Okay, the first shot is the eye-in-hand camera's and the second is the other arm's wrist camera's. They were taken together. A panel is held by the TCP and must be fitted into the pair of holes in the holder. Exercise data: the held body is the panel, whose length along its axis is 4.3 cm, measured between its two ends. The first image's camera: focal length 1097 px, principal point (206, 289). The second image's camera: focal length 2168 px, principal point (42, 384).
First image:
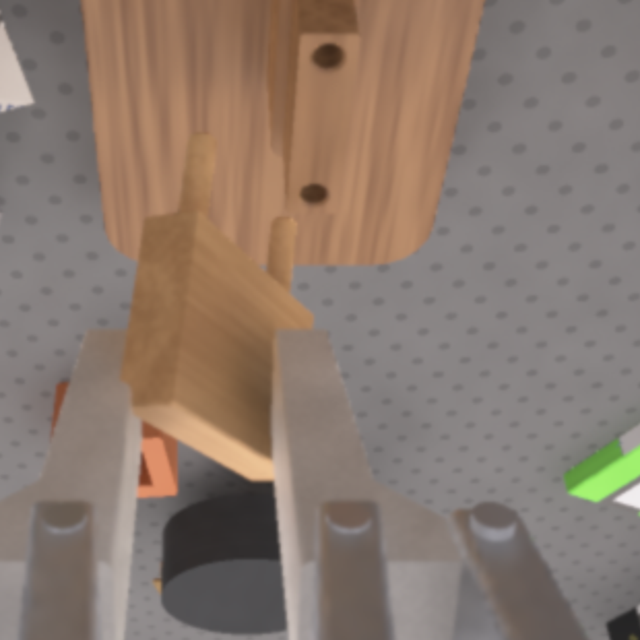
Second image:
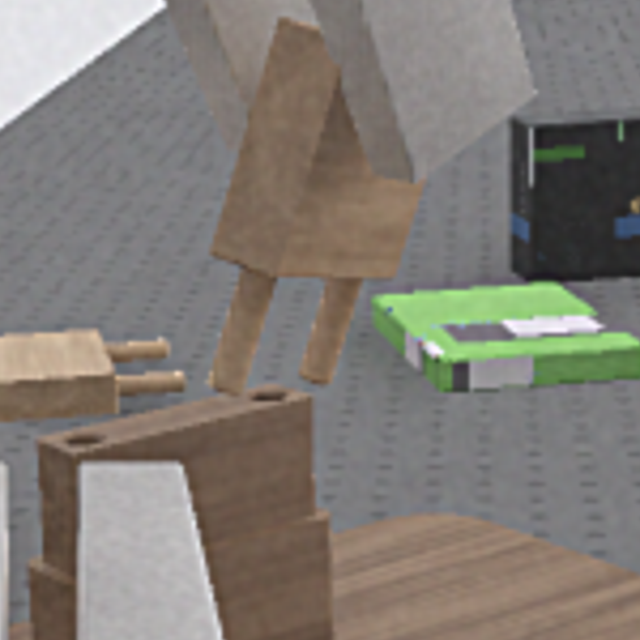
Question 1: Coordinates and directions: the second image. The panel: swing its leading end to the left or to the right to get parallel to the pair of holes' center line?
right

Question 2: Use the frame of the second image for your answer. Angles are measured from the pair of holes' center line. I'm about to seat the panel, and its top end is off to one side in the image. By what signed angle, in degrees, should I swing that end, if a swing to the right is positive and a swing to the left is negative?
-18°

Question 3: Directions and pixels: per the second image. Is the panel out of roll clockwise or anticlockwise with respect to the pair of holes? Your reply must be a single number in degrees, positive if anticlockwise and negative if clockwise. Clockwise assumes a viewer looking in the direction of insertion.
28

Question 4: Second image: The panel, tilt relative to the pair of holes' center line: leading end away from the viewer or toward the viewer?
toward

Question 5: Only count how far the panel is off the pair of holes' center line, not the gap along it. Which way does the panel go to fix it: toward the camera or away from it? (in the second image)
Away from the camera, 6 mm.

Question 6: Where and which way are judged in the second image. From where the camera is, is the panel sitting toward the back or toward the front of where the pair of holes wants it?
front

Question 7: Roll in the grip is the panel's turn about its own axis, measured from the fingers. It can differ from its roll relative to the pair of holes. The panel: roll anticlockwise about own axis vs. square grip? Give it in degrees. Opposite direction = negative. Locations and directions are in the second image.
29
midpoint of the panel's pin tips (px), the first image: (246, 181)
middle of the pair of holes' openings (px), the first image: (320, 131)
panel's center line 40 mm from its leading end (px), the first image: (217, 429)
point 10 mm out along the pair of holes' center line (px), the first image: (324, 176)
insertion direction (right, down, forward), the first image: [0.00, -0.76, 0.64]
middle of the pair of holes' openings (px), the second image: (177, 416)
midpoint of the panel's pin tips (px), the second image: (270, 386)
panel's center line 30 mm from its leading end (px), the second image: (344, 146)
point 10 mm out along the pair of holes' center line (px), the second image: (174, 338)
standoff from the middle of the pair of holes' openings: 5 mm
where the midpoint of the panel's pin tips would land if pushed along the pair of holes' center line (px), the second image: (272, 427)
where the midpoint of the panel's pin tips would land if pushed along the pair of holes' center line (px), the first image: (245, 158)

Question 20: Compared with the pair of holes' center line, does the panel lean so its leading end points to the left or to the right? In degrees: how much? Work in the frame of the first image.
right, 8°

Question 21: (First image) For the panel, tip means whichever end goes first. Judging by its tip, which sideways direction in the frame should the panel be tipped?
Left
